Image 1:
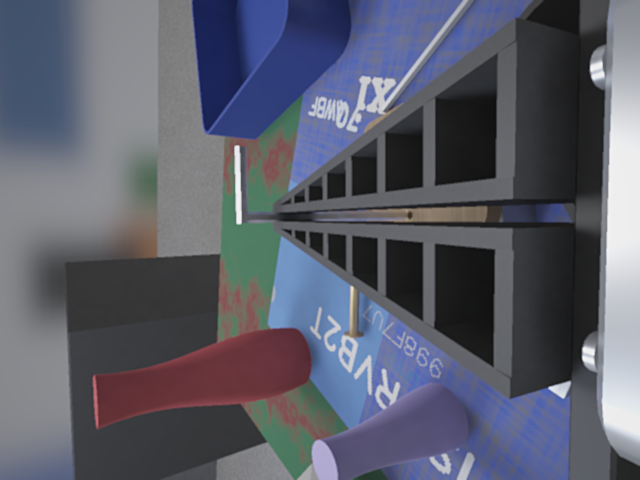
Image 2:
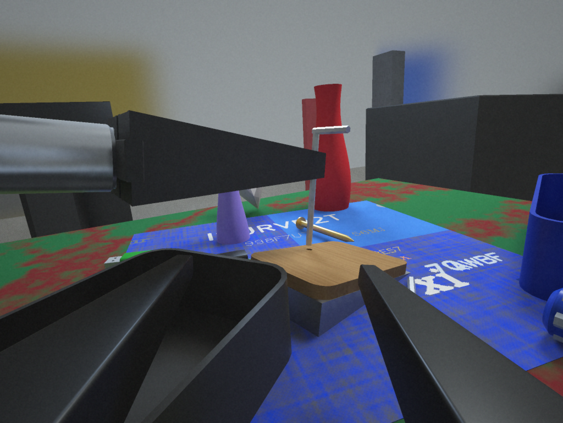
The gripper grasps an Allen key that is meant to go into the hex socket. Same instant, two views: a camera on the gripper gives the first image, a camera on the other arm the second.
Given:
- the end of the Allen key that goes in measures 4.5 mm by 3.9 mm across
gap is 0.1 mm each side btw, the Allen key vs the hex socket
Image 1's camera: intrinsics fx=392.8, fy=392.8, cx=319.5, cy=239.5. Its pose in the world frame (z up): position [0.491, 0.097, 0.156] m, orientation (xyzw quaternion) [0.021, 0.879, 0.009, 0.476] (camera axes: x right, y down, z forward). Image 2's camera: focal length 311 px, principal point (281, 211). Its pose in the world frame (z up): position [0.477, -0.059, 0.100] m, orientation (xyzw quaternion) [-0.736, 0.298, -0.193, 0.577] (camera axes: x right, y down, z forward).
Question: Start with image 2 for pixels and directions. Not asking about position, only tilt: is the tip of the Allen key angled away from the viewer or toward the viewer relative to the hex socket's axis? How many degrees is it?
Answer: 2° away
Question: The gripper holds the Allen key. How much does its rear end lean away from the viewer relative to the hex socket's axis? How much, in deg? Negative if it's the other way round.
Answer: -2
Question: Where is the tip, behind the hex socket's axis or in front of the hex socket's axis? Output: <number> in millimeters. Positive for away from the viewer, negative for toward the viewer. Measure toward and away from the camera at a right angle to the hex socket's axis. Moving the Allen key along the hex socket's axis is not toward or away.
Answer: -0.6
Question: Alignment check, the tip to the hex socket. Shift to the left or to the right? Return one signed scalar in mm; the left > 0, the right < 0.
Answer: -0.6
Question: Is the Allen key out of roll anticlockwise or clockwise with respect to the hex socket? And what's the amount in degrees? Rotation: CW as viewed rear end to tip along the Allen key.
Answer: Unclear from this view: somewhere between 26° clockwise and 6° anticlockwise. I'd look again from closer, or from another side.
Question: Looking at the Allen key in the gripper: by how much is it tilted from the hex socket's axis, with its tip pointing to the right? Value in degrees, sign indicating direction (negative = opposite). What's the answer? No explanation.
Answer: 2
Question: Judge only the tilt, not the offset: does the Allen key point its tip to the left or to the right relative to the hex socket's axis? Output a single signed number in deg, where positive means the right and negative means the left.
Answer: 2
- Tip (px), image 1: (405, 215)
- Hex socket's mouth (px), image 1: (409, 215)
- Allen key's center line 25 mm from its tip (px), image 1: (360, 215)
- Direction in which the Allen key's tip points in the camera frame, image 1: [0.91, -0.04, 0.42]
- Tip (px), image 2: (308, 245)
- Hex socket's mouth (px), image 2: (309, 249)
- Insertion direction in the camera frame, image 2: [-0.08, 0.99, 0.14]
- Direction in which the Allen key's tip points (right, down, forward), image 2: [-0.05, 0.98, 0.17]
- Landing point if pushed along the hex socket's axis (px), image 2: (308, 249)
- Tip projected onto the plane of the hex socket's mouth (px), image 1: (410, 215)
